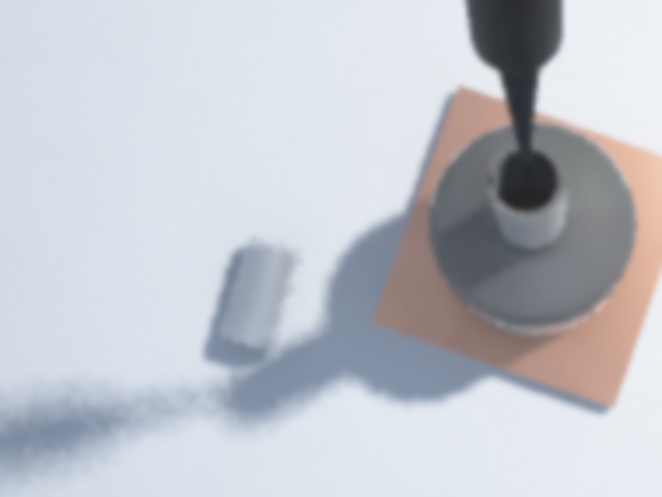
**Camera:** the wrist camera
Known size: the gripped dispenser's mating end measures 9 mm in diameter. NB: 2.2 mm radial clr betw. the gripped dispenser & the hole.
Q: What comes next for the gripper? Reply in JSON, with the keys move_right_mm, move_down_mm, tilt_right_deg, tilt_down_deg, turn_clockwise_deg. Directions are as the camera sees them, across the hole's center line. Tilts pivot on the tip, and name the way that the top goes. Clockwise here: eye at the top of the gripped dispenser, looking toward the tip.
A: {"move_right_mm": 0.0, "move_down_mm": 3.2, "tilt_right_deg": 0, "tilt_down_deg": 12, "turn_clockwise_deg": 0}
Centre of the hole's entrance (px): x=526, y=180
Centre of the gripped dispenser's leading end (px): x=525, y=159
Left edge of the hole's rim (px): x=493, y=180
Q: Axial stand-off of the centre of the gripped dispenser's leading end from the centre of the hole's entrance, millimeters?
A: Unclear when looking along the axis: roughly 1 to 28 mm. A side view would help.
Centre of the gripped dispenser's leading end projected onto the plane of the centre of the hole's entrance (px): x=526, y=165
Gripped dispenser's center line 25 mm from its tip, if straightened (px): x=522, y=134
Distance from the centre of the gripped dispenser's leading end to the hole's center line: 3.2 mm
